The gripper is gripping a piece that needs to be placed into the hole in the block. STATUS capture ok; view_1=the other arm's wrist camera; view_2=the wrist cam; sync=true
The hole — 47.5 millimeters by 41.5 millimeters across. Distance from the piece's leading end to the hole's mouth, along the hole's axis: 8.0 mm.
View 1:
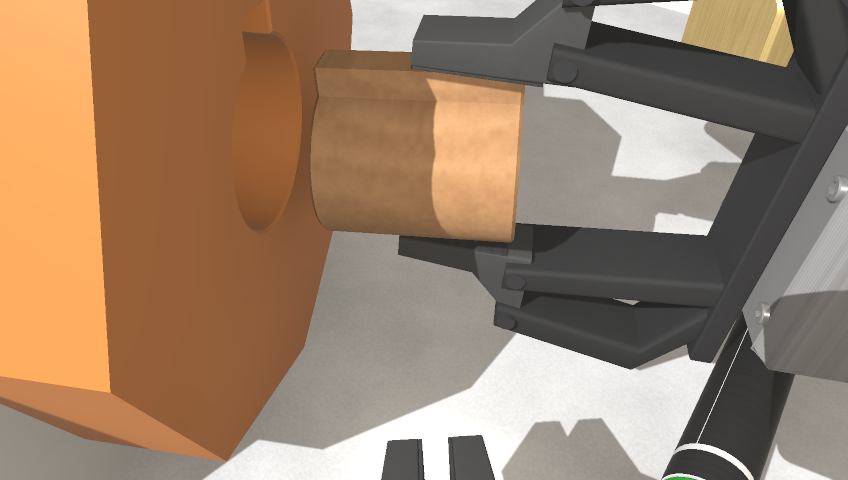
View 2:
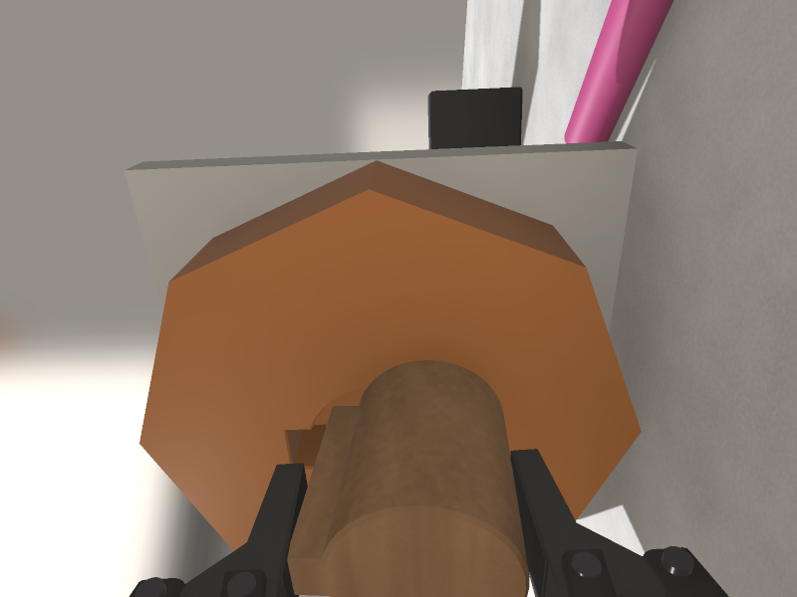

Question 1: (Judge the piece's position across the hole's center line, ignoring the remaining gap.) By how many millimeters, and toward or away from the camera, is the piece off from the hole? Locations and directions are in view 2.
17 mm toward the camera.
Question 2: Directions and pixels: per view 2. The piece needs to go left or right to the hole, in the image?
Left
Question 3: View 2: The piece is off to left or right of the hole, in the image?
Right
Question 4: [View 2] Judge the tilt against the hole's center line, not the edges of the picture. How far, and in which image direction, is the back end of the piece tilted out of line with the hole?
4° to the left
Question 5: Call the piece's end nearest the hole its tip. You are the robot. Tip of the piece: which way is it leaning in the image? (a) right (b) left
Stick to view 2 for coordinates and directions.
a
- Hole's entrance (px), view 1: (271, 135)
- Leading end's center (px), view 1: (330, 154)
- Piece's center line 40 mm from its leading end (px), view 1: (494, 162)
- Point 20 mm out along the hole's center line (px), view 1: (363, 145)
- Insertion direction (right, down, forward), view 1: [-0.99, -0.12, 0.09]
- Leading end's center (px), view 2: (429, 420)
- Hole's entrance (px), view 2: (382, 447)
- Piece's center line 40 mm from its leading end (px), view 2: (424, 557)
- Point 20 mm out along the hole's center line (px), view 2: (378, 503)
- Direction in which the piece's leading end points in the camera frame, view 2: [0.08, -0.44, 0.90]
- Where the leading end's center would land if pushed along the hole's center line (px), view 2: (428, 400)
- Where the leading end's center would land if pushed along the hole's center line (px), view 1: (299, 150)
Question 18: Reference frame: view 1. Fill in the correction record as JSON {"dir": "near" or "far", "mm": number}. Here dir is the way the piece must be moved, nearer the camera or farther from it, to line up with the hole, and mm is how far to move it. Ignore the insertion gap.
{"dir": "near", "mm": 21}
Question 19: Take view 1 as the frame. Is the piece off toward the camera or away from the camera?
away from the camera
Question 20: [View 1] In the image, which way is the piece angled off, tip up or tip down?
Tip down
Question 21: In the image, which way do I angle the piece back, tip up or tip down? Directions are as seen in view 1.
Tip up
